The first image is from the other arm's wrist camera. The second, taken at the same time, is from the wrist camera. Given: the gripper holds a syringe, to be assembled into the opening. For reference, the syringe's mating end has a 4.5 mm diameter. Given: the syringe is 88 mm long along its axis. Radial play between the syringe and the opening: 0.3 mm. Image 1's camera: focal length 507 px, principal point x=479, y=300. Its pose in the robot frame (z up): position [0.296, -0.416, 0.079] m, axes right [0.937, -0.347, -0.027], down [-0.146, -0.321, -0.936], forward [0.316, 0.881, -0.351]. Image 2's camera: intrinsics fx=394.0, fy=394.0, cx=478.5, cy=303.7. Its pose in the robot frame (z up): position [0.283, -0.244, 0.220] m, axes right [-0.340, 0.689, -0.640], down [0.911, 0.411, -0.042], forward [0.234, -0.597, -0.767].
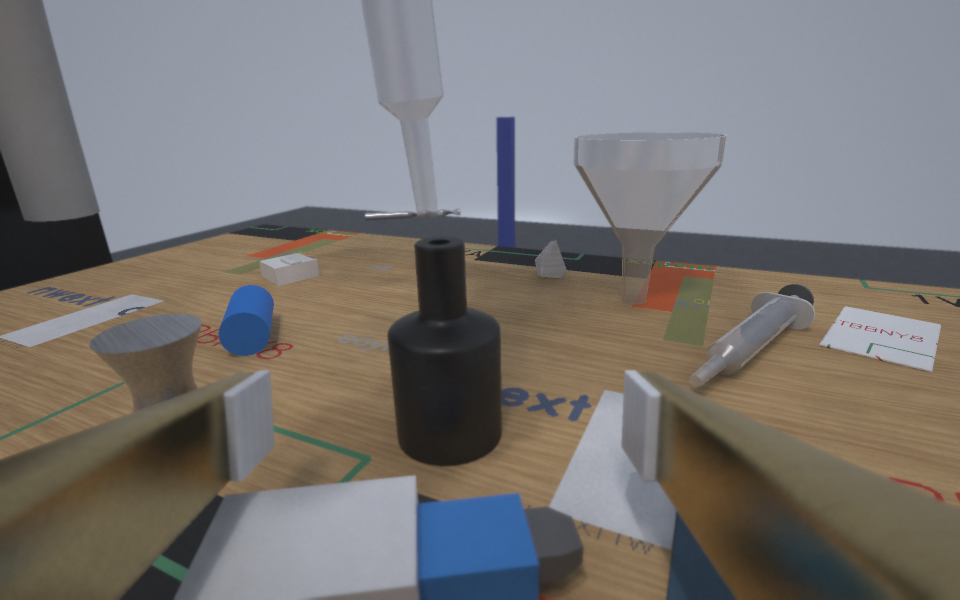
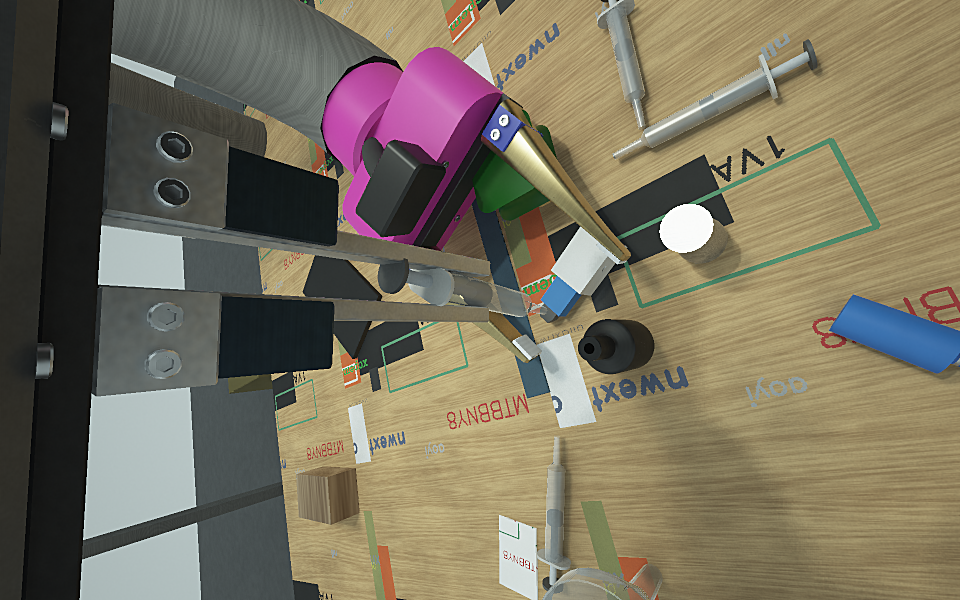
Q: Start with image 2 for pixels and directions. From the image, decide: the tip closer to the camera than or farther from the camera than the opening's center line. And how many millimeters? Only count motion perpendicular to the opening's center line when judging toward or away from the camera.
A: Farther, 16.5 mm
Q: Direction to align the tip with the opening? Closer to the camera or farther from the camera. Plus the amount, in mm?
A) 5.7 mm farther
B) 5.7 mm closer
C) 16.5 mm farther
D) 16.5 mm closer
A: D
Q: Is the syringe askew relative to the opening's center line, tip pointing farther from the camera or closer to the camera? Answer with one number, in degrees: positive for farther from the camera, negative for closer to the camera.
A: 0.6
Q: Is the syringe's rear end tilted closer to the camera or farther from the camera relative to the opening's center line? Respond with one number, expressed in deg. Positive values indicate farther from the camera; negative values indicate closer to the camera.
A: -0.6
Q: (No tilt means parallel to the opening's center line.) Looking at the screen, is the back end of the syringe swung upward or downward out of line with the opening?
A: upward
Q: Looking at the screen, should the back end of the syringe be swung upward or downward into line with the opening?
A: downward
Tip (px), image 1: x=428, y=215
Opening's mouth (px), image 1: x=439, y=242
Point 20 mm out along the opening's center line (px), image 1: x=434, y=150
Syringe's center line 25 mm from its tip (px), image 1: x=405, y=56
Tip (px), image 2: x=543, y=310
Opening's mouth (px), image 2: x=589, y=348
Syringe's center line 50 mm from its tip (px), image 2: x=474, y=293
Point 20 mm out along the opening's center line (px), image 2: x=568, y=350
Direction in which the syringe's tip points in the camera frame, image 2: [0.63, 0.14, 0.76]
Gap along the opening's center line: 10.8 mm
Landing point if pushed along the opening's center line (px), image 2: x=555, y=311
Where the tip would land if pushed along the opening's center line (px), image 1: x=431, y=274
